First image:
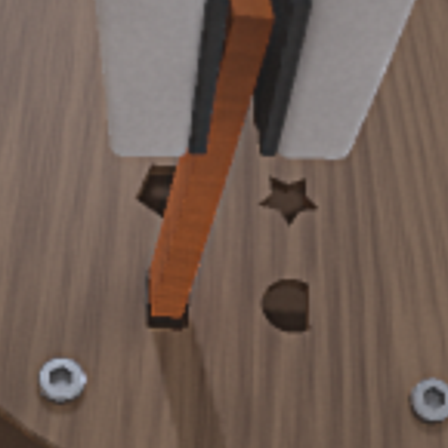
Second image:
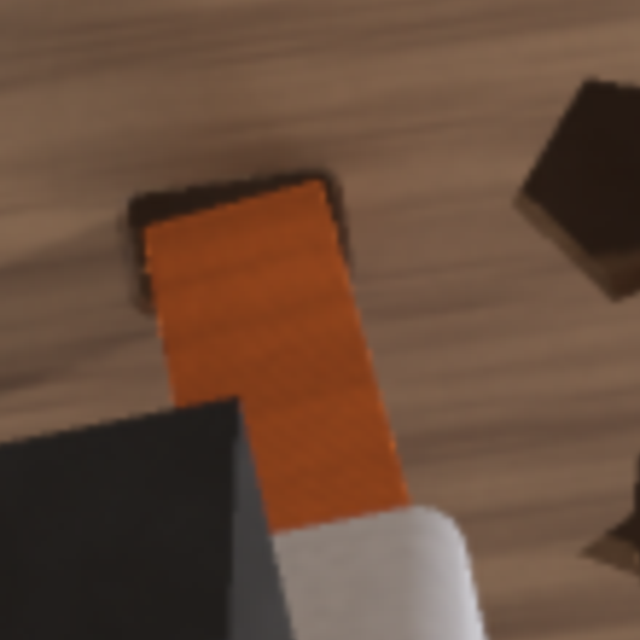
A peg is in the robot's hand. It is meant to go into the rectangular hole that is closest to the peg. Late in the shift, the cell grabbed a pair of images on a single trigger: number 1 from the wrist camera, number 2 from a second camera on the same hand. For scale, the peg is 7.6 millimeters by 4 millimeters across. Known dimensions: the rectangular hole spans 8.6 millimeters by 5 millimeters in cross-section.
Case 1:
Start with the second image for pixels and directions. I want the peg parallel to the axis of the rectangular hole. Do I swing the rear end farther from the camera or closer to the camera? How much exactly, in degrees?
4 degrees closer
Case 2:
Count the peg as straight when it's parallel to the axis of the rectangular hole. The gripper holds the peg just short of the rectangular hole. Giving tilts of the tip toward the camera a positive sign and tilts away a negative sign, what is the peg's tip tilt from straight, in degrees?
+4°
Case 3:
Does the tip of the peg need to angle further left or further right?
Further right
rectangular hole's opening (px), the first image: (167, 297)
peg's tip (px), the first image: (165, 292)
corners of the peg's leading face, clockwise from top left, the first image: (149, 268), (179, 270), (181, 317), (150, 315)
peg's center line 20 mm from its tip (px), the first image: (195, 190)
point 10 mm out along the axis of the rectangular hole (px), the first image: (172, 259)
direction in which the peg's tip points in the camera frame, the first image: [-0.05, 0.69, 0.72]
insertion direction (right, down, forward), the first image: [0.07, 0.60, 0.80]
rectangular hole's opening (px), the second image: (234, 241)
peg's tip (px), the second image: (241, 244)
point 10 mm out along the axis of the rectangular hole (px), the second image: (228, 369)
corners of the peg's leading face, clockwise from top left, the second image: (141, 228), (321, 179), (339, 260), (161, 309)
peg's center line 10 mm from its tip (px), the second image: (274, 390)
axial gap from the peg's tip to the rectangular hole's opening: 0.8 mm
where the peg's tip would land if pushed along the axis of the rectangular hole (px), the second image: (241, 234)
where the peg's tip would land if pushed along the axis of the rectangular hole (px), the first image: (164, 295)
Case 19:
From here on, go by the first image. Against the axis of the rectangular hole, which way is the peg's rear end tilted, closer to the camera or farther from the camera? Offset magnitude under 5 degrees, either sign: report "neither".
farther
